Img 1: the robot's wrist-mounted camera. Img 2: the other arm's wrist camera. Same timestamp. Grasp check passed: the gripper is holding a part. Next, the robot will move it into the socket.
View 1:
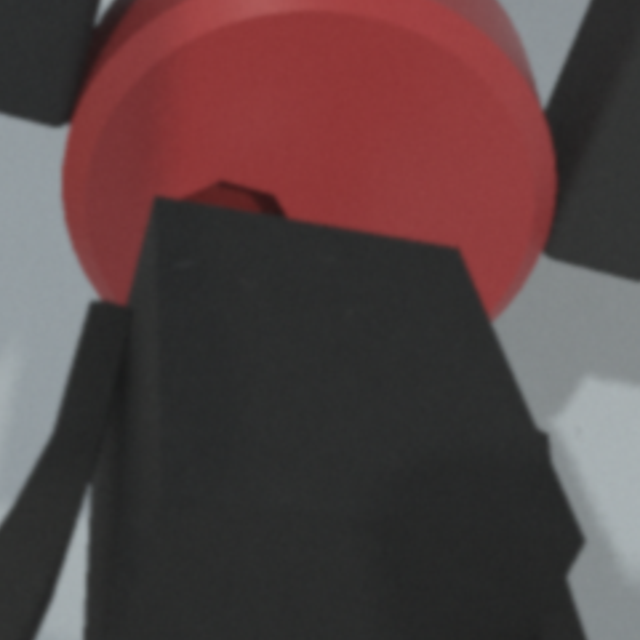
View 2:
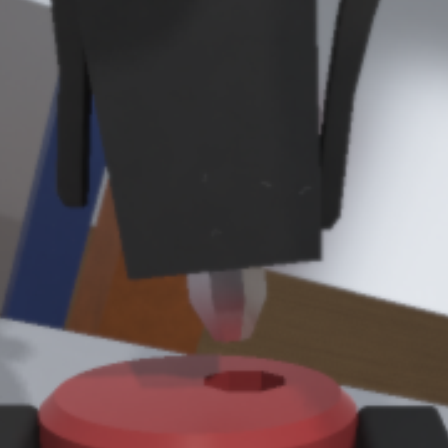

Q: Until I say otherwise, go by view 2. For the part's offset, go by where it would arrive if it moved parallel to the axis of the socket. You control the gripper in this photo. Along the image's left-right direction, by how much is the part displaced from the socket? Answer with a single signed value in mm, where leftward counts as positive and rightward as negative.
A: +1.8 mm

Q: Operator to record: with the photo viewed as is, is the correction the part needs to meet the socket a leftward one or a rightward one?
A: Rightward

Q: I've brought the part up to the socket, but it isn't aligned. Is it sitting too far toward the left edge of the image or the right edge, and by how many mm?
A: The left edge, 1.8 mm

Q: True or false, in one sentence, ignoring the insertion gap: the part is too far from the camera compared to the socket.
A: False, it is not too far from the camera.

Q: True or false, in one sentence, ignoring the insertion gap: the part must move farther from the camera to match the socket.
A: True, it must move farther from the camera.

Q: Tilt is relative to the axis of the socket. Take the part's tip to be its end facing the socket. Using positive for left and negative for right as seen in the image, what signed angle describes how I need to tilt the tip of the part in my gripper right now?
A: 6°

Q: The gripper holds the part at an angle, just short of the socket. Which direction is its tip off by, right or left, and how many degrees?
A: Right, 6 degrees
